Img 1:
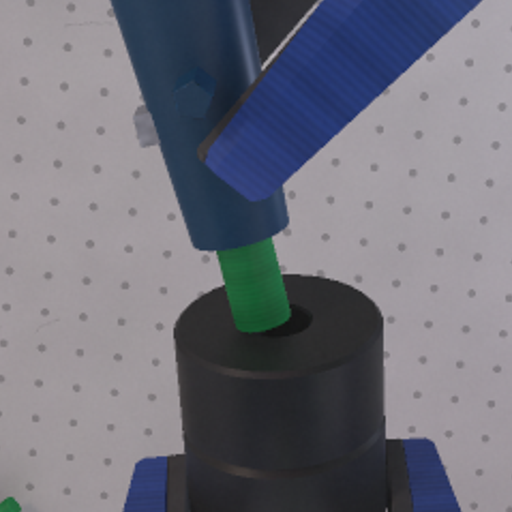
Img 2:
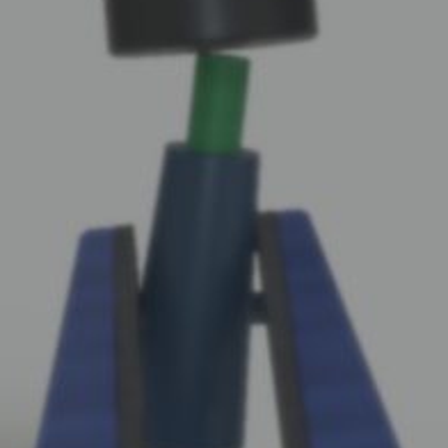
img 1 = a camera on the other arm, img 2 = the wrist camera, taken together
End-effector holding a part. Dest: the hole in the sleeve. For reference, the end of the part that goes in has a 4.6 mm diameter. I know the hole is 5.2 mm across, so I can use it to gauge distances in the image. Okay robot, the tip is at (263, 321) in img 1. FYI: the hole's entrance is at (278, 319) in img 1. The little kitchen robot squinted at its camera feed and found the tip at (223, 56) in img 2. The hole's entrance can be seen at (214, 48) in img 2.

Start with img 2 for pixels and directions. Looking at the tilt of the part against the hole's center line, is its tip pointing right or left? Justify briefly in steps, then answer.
Tip at (223, 56)
30 mm back along its center line: (182, 415)
If it were straight, that would be at (256, 427)
The difference has a component of 73.2 px left
At about 12.33 px/mm, that's 73.2 / 12.33 = 5.9 mm
Its back end leans asin(5.9 / 30) = 11° that way, so its tip points right
Answer: right

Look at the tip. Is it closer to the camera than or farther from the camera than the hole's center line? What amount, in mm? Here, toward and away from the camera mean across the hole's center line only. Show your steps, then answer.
Img 2: tip at (223, 56), hole at (214, 48)
Img 1: tip at (263, 321), hole at (278, 319)
Let g be the gap along the axis, d the offset away from img 2's camera, and s the offset to the right in img 2
s ≈ 0.7 mm
In img 2 it looks 0.7 mm out along the axis: 1.0 g + 0.04 d = 0.7
In img 1 it looks -1.2 mm across the axis (right is positive): -0.93 d + 0.36 s = -1.2
Solving: g = 0.6 mm, d = 1.6 mm
Answer: 1.6 mm farther

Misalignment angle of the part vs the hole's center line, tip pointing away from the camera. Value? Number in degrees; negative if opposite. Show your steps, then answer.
If it were straight, the part would be seen about 88° from end-on
It's seen about 94° from end-on
Its back end leans 94 - 88 = 6° farther from the camera, so its tip points closer to the camera
Answer: -6
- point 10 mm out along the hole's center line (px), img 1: (272, 209)
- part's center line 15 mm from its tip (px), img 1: (218, 146)
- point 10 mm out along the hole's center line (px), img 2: (225, 171)
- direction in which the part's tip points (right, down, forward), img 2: [0.11, -0.99, 0.00]
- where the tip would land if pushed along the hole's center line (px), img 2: (223, 48)
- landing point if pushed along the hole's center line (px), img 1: (264, 328)

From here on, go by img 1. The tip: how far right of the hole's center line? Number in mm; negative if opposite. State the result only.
-1.2

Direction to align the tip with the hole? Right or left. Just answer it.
right

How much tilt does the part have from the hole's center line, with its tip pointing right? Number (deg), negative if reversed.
10

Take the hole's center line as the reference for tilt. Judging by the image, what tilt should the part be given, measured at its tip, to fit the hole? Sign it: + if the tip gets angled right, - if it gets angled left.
-10°
